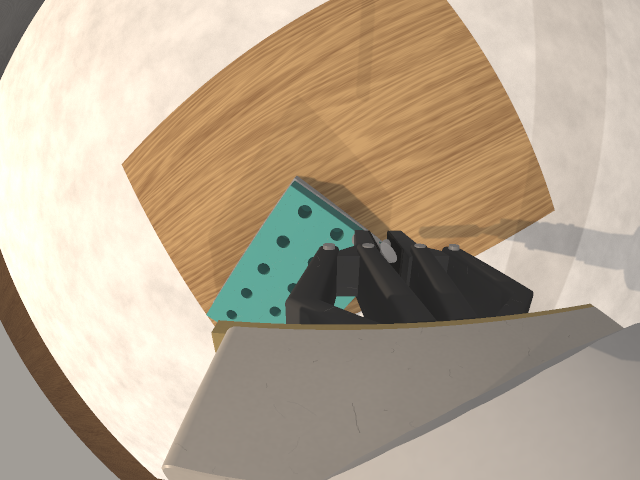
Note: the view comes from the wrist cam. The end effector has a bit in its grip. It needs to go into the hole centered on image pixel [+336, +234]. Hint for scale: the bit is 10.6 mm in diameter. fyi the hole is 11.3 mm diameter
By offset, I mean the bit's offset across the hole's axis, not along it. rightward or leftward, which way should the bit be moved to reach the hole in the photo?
leftward

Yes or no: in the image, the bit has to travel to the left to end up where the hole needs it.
Yes

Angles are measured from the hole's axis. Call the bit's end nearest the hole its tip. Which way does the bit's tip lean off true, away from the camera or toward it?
Away

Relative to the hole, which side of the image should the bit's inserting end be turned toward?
Right

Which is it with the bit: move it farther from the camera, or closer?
Move it farther from the camera, 3.3 mm.

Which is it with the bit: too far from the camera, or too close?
Too close to the camera, 3.3 mm.
